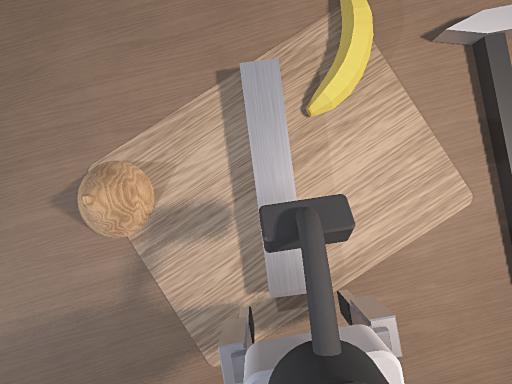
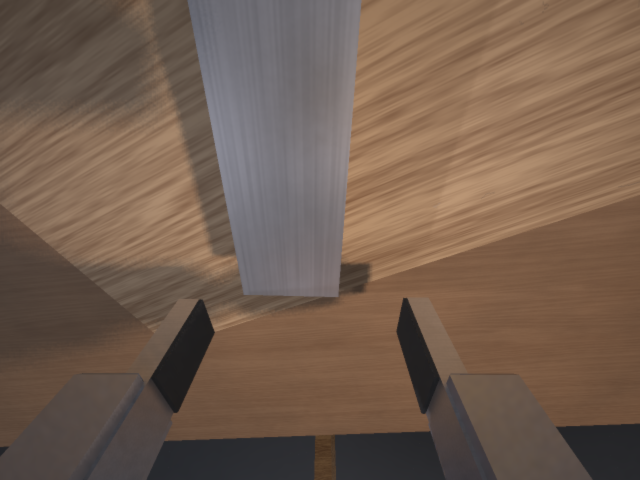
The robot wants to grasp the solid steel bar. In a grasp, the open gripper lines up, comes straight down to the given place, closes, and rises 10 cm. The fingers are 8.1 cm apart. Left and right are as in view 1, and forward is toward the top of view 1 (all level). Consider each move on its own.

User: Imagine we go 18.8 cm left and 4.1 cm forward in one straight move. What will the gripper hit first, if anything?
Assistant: The solid steel bar

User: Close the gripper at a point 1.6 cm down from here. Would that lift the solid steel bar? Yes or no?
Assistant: No

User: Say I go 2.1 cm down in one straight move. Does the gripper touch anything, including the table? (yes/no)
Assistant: no

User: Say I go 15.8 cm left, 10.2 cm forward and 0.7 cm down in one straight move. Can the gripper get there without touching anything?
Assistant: No
